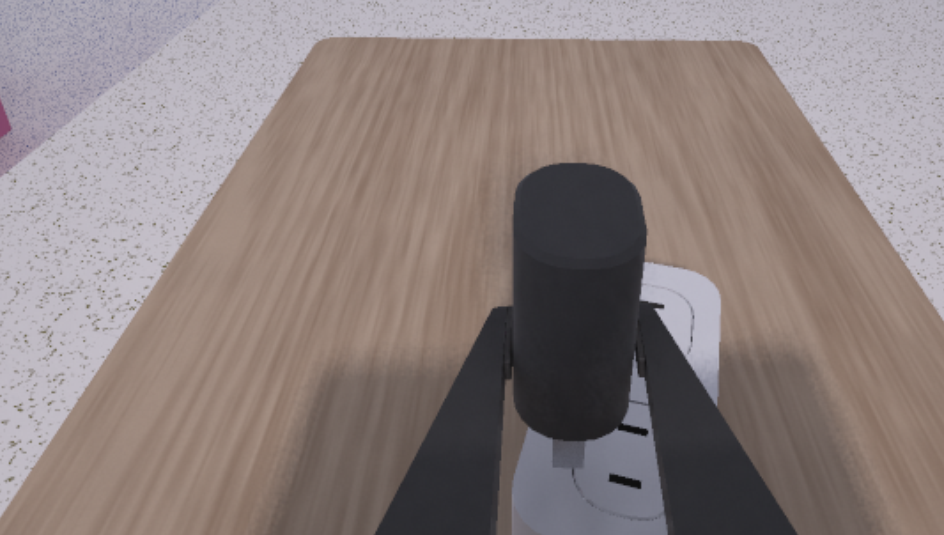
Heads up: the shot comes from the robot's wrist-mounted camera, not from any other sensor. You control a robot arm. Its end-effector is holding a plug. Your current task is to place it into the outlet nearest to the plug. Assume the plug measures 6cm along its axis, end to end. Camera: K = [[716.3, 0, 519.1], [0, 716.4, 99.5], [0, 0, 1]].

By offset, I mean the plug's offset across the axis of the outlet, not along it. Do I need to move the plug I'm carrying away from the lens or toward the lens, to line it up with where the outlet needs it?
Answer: I need to move it away from the lens.

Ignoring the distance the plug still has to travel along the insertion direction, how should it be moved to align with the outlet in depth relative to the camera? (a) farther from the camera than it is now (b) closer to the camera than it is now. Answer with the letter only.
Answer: a

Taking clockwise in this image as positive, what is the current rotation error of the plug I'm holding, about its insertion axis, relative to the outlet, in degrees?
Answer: -13°

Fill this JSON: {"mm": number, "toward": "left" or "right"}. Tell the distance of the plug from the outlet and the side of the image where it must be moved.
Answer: {"mm": 13.4, "toward": "right"}

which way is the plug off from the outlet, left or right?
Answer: left
